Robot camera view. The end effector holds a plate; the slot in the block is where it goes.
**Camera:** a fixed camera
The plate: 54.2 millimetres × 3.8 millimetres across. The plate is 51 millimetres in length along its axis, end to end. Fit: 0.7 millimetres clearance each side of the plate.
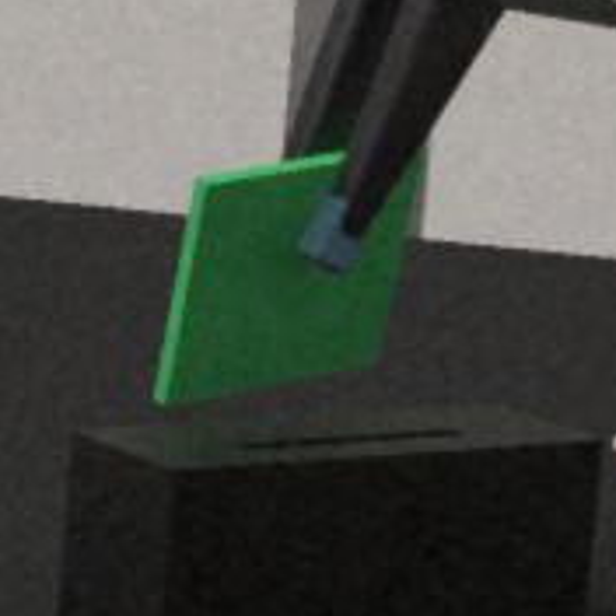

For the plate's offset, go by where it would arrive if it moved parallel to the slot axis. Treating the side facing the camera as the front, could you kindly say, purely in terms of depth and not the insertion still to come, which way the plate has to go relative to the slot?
Toward the front
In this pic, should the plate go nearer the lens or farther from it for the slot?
Nearer
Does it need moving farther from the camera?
No.
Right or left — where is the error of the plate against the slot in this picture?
Left
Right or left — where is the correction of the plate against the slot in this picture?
Right
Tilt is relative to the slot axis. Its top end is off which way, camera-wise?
Toward the camera.
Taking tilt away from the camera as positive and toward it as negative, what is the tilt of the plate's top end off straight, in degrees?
-19°
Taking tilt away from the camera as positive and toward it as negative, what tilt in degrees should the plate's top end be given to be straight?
+19°
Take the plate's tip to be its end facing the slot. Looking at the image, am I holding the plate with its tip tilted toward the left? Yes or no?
Yes
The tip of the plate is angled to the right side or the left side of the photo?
It is angled to the left side.
